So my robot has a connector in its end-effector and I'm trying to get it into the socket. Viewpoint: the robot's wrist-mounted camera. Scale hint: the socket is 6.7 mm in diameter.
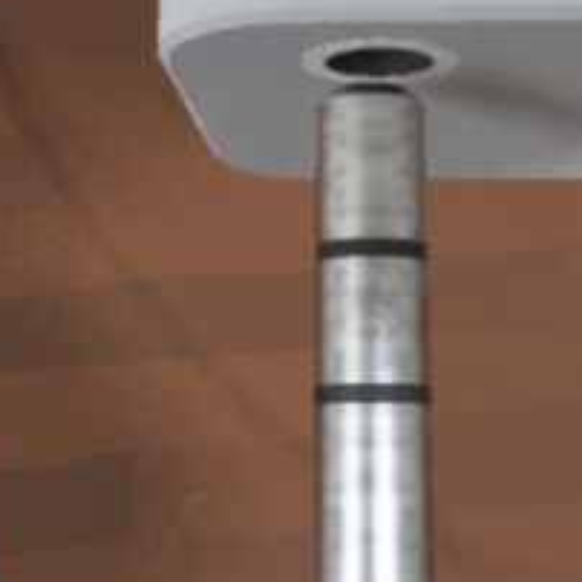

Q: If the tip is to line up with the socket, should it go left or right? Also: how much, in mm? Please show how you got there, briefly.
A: Tip at [370, 91], socket at [379, 62]
Gap along the axis ≈ 1.8 mm
Pushed straight in, it lands at [370, 61]
Its miss has a component of 9.0 px left
Scale that way ≈ 16.75 px/mm
Offset = 9.0 / 16.75 = 0.5 mm
Final answer: 0.5 mm right
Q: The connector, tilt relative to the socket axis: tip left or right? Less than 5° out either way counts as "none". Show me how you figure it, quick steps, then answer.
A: Tip at [370, 91]
20 mm back along its center line: [373, 455]
If it were straight, that would be at [373, 455]
The difference has a component of 0.0 px right
At about 18.66 px/mm, that's 0.0 / 18.66 = 0.0 mm
Its tail end leans asin(0.0 / 20) = 0° that way
Final answer: none
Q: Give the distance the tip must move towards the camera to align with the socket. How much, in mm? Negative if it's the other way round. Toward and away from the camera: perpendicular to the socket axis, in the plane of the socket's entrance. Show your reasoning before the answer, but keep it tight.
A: Tip at [370, 91], socket at [379, 62]
Gap along the axis ≈ 1.8 mm
Pushed straight in, it lands at [370, 61]
Its miss has a component of 0.9 px closer to the camera
Scale that way ≈ 4.64 px/mm
Offset = 0.9 / 4.64 = 0.2 mm
Final answer: -0.2
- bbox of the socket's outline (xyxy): [324, 46, 434, 77]
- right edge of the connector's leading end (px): [407, 91]
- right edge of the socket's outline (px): [434, 62]
